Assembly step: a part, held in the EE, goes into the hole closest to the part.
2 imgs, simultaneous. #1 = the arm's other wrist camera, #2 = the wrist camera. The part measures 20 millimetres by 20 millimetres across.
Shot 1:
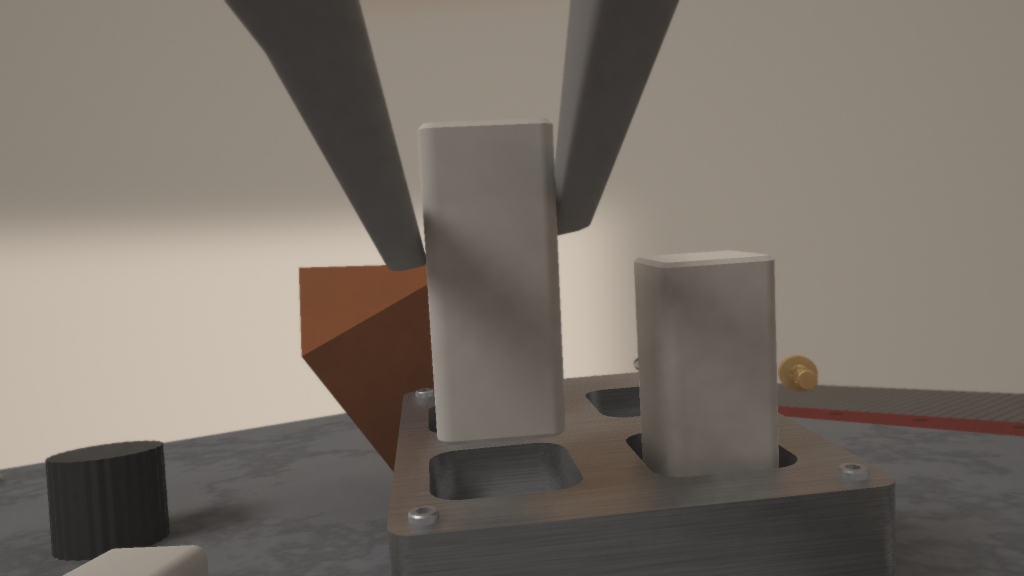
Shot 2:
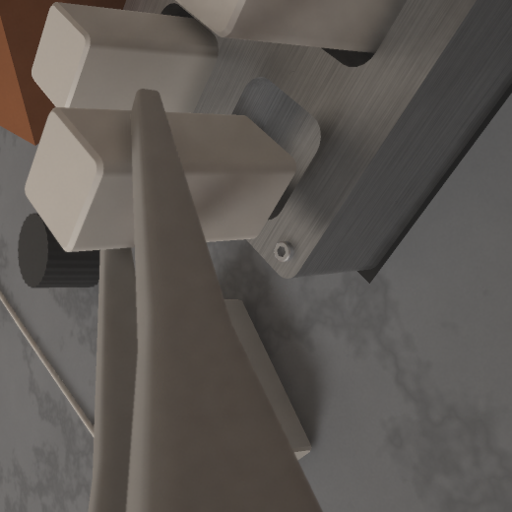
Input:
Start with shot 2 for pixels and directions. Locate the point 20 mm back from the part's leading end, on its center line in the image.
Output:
[177, 178]
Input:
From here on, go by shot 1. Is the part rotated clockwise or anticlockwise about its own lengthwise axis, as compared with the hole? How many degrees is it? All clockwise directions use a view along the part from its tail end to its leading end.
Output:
0°
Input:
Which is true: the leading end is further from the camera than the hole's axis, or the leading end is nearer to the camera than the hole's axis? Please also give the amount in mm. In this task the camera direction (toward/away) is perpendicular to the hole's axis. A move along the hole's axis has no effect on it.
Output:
9 mm nearer
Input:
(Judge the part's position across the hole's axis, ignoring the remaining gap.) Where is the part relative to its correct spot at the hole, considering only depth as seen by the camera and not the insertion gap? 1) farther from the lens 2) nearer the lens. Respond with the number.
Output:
2
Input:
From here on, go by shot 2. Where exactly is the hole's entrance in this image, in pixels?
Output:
[262, 148]
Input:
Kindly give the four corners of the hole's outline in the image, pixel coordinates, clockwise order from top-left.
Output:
[254, 67], [329, 130], [270, 229], [206, 164]
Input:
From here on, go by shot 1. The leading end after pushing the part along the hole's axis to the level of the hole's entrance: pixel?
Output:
[501, 487]
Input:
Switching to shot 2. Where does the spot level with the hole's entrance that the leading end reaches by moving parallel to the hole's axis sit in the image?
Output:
[285, 176]
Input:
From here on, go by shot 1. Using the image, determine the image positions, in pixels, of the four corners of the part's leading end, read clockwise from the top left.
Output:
[440, 413], [544, 405], [562, 436], [443, 446]
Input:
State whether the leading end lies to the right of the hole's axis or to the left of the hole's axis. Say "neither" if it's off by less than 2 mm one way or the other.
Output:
neither
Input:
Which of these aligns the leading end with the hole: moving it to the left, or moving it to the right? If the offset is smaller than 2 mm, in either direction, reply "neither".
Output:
neither
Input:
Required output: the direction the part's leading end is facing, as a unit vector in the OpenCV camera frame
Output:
[0.05, 0.99, 0.12]
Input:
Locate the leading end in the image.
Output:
[497, 424]
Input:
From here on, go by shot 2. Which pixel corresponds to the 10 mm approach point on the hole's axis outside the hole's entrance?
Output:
[229, 148]
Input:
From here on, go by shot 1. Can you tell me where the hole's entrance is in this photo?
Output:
[502, 468]
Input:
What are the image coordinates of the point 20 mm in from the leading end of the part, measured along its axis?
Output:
[491, 304]
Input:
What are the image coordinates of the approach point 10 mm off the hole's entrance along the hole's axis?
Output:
[498, 414]
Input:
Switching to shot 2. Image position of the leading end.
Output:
[249, 177]
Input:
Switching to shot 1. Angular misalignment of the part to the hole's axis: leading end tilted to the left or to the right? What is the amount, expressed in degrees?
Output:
1° left
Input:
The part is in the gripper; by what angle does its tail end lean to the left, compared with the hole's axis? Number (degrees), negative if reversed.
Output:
-1
